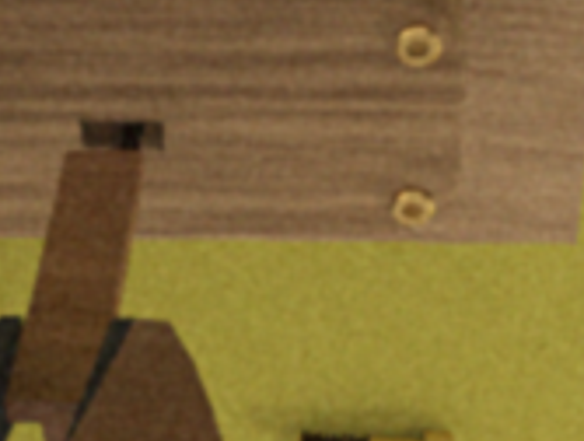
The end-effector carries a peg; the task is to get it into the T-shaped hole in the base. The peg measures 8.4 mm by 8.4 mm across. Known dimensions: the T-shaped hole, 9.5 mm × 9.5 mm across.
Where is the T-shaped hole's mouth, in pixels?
[124, 154]

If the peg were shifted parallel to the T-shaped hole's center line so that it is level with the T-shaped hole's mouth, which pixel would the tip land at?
[115, 149]

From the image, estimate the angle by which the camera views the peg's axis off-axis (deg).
38

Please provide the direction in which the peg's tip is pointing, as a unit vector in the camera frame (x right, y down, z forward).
[0.00, -0.64, 0.77]

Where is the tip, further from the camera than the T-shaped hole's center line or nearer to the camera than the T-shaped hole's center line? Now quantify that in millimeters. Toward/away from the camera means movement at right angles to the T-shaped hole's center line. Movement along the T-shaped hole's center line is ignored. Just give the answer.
0.5 mm nearer

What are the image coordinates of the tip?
[108, 181]

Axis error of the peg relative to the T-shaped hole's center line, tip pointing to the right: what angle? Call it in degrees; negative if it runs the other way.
0

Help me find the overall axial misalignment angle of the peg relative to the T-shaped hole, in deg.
0
